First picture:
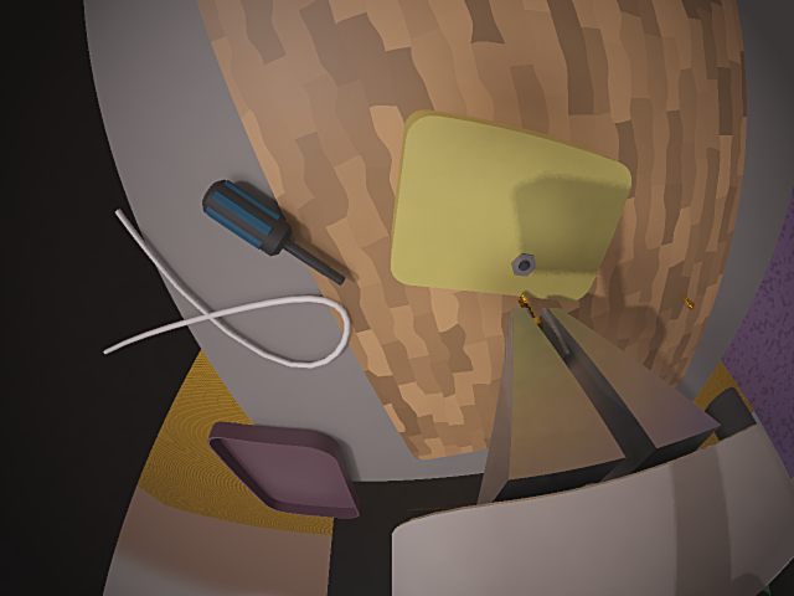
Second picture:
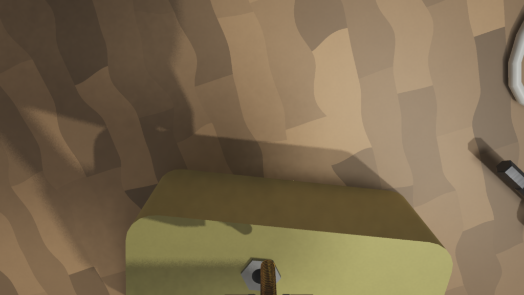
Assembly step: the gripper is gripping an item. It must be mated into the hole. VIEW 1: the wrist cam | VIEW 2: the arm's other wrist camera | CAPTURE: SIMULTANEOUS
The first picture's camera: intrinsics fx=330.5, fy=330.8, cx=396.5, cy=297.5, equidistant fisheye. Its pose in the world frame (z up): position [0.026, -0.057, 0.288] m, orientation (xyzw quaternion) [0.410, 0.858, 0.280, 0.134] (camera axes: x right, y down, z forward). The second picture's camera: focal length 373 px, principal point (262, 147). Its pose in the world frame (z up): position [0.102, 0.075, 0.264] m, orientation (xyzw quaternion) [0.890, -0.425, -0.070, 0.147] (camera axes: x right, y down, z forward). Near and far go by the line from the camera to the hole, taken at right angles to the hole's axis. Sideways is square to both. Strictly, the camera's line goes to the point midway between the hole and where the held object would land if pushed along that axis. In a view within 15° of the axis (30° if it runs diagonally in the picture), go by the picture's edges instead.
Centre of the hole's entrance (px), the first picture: (524, 265)
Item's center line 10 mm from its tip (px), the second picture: (268, 291)
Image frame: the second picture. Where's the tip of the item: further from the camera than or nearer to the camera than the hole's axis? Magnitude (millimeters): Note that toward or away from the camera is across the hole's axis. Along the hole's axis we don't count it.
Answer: 10.8 mm nearer
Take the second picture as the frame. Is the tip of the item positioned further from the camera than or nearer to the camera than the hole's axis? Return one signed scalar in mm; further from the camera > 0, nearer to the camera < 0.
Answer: -10.8
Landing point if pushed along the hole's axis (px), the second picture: (267, 245)
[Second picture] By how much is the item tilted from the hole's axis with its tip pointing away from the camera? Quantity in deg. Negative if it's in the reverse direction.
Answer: 0
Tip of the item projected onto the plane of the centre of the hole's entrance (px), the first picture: (515, 286)
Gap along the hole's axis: 9.4 mm
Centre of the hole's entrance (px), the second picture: (260, 276)
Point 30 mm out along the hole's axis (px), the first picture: (548, 307)
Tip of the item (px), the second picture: (267, 265)
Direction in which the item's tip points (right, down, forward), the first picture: [0.00, -0.59, 0.81]
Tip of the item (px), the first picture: (521, 298)
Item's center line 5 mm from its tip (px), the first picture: (525, 305)
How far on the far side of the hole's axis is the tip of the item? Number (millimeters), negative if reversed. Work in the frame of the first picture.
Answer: 7.6
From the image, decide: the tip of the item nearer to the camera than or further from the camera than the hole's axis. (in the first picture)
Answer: Further
